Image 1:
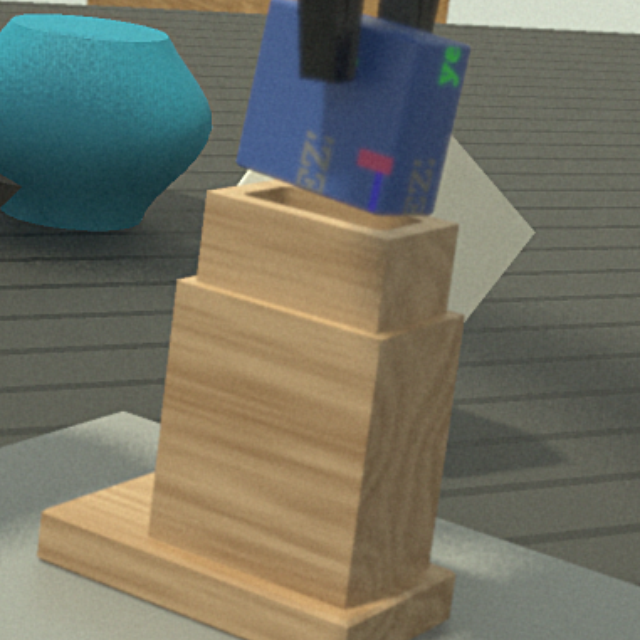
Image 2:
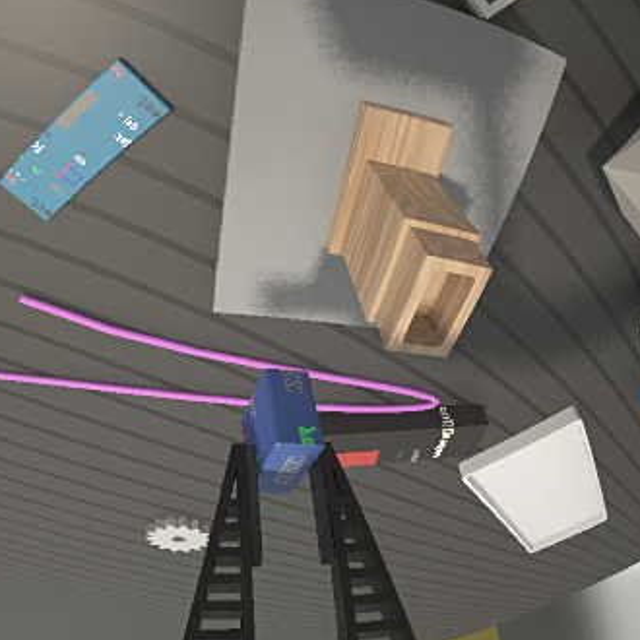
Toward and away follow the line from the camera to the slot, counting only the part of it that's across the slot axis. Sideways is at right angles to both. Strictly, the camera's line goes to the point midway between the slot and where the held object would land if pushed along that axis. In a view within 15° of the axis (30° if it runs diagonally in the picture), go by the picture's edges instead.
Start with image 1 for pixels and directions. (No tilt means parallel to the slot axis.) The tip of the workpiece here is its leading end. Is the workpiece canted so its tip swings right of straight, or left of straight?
Left

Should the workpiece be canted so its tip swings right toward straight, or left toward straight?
Right

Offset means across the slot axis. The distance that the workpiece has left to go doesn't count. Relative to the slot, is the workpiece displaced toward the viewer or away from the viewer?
Toward the viewer

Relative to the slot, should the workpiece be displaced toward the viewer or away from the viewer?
Away from the viewer

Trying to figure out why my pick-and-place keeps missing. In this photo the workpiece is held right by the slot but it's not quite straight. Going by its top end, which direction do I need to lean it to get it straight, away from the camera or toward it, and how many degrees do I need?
Toward the camera, 2°

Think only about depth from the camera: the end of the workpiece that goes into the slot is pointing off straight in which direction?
Toward the camera
